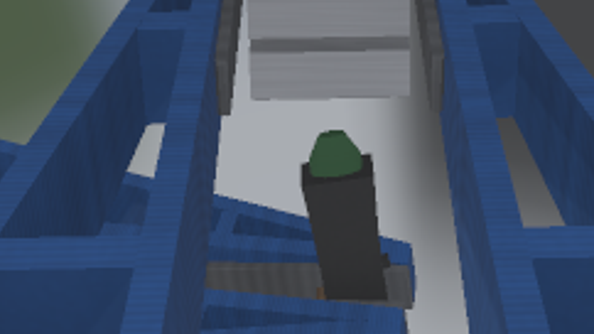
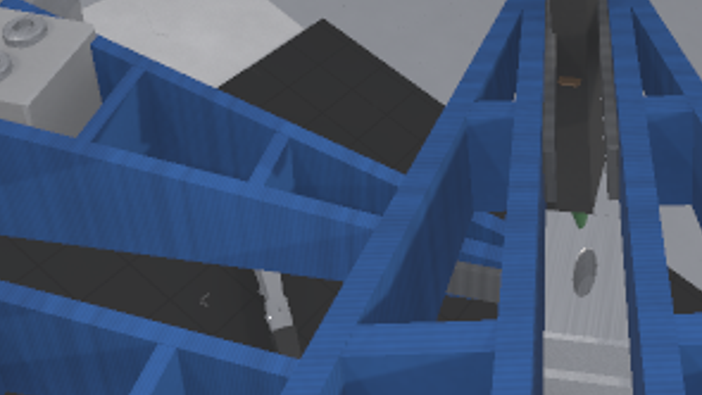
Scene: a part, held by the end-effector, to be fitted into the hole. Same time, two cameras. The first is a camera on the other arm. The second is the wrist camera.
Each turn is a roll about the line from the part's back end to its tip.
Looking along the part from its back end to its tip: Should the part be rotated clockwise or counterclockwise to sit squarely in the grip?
counterclockwise
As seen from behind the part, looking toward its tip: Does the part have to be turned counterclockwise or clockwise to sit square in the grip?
counterclockwise
